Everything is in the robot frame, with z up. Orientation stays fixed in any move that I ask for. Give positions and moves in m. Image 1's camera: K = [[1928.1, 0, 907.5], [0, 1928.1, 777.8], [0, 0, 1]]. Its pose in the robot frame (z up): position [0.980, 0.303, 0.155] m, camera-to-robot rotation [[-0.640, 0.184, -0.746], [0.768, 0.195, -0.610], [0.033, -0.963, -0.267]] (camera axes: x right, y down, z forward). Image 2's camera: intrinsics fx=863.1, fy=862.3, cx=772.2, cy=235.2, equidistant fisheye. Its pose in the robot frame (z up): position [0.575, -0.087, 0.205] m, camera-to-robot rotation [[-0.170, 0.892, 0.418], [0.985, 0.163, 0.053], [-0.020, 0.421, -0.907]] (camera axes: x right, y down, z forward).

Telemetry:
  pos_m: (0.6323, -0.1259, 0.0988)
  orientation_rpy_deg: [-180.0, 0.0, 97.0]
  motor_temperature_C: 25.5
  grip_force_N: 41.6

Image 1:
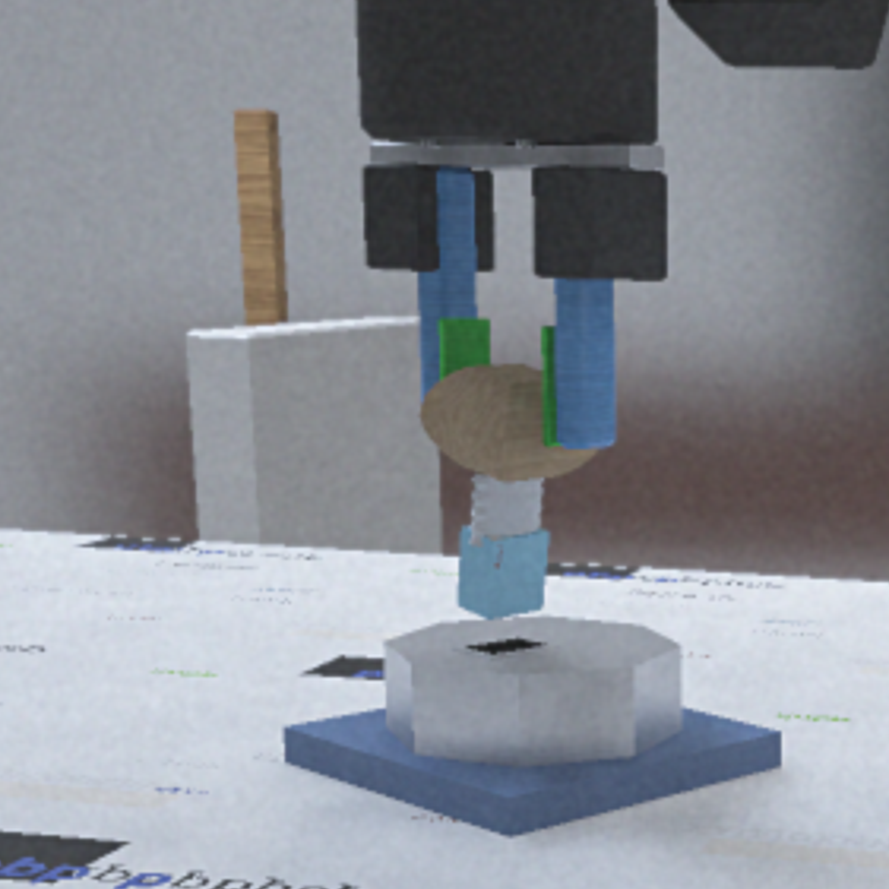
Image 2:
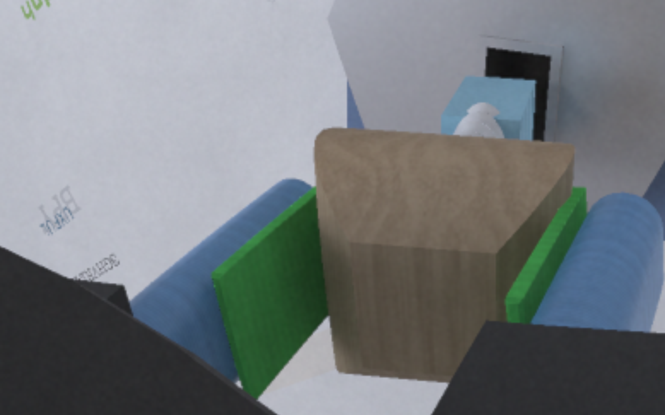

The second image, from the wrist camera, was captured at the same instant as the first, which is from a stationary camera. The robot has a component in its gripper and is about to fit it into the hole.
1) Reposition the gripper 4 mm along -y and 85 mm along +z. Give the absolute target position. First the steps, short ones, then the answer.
Now at (0.6323, -0.1259, 0.0988)
Move by (0.0000, -0.0040, 0.0850)
x: 0.6323 + 0.0000 = 0.6323
y: -0.1259 - 0.0040 = -0.1299
z: 0.0988 + 0.0850 = 0.1838
Answer: (0.6323, -0.1299, 0.1838)
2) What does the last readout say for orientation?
[-180.0, 0.0, 97.0]
